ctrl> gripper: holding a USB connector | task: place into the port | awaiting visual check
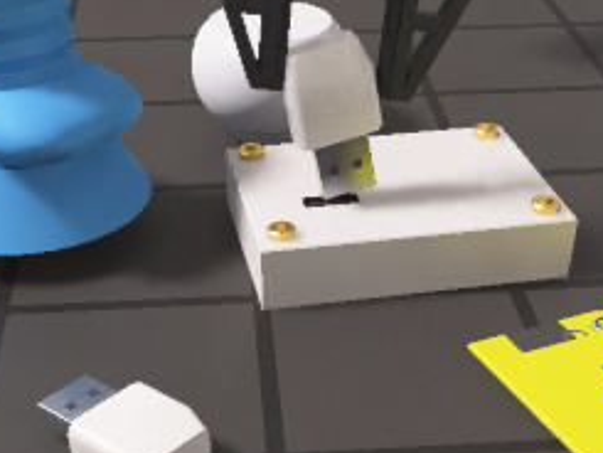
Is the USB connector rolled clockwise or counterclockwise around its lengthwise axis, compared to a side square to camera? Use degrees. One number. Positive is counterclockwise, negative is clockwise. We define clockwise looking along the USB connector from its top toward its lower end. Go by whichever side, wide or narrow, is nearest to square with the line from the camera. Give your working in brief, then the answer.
Across its lower end, its midline runs from (322, 197) to (374, 181)
Square to the camera, that would run from (321, 195) to (375, 182)
So it's rolled about 9° counterclockwise
Final answer: +9
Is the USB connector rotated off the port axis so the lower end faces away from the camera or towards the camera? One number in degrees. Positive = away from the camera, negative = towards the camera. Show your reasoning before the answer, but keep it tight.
If it were straight, the USB connector would be seen about 65° from end-on
It's seen about 69° from end-on
Its top leans 69 - 65 = 4° away from the camera, so its lower end points towards the camera
Final answer: -4
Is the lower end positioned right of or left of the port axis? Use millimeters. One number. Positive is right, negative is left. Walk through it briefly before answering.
Lower end at (348, 189), port at (330, 200)
Gap along the axis ≈ 2.4 mm
Pushed straight in, it lands at (348, 199)
Its miss has a component of 17.5 px right
Scale that way ≈ 4.52 px/mm
Offset = 17.5 / 4.52 = 3.9 mm
Final answer: +3.9
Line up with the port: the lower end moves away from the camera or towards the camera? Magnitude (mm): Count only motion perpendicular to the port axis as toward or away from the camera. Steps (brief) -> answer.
Lower end at (348, 189), port at (330, 200)
Gap along the axis ≈ 2.4 mm
Pushed straight in, it lands at (348, 199)
Its miss has a component of 0.8 px away from the camera
Scale that way ≈ 2.05 px/mm
Offset = 0.8 / 2.05 = 0.4 mm
Final answer: towards, 0.4 mm
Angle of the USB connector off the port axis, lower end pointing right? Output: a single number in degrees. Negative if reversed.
+12
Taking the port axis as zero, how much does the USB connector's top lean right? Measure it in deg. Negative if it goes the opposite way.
-12
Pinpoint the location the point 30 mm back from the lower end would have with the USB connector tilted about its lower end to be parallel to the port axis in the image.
(352, 44)
